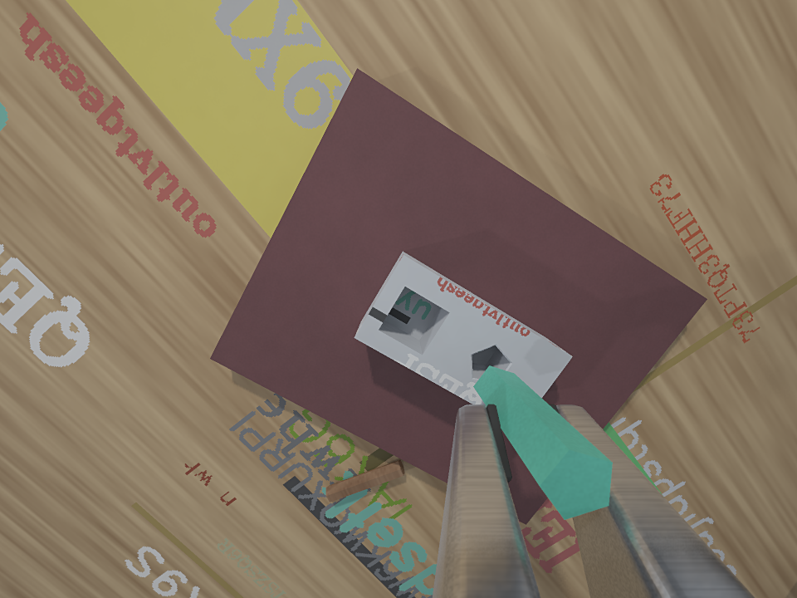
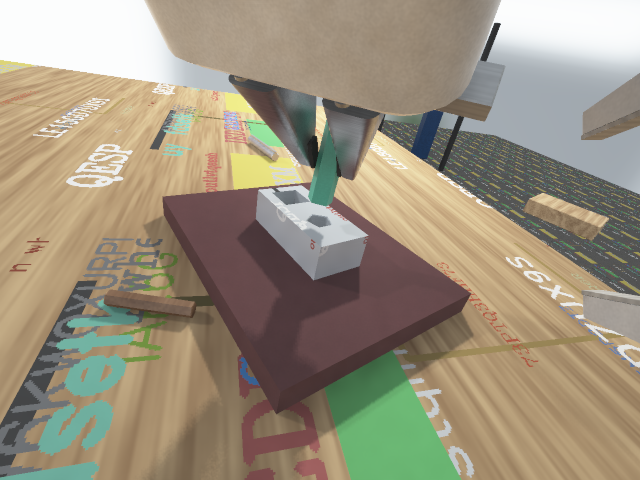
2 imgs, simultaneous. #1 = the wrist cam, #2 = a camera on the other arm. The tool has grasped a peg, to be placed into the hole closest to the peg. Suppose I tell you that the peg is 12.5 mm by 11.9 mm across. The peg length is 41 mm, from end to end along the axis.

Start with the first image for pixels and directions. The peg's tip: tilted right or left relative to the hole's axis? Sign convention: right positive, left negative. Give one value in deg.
-1.9
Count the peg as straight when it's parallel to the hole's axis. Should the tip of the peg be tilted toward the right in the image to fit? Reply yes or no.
yes
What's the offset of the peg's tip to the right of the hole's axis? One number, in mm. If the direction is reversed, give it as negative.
-1.4
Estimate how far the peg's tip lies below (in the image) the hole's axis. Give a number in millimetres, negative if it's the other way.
1.6
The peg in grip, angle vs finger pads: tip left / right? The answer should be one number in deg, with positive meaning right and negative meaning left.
-1.9
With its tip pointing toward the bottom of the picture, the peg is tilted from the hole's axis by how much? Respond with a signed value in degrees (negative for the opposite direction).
4.4
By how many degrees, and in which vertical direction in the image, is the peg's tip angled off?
4.4° down
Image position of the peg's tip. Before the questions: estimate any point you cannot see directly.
[495, 386]
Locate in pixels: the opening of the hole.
[489, 365]
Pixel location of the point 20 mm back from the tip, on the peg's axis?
[524, 420]
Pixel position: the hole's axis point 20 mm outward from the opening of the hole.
[511, 395]
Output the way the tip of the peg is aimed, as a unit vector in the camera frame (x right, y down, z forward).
[-0.03, -0.12, 0.99]
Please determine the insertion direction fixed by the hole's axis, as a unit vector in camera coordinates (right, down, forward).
[0.00, -0.20, 0.98]
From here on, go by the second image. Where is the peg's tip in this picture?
[319, 200]
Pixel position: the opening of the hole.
[319, 220]
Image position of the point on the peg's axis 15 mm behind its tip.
[327, 172]
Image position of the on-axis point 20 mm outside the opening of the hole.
[326, 185]
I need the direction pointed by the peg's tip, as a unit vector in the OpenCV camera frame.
[-0.23, 0.85, 0.46]
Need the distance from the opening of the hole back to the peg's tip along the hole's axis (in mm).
11.4 mm
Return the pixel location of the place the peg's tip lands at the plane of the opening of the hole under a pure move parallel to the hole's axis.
[315, 220]
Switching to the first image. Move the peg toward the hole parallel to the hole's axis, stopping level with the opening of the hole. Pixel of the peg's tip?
[485, 369]
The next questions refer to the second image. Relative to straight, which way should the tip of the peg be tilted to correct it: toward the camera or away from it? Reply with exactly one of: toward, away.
away
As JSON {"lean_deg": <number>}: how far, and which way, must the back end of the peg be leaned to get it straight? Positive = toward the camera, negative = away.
{"lean_deg": 3.5}
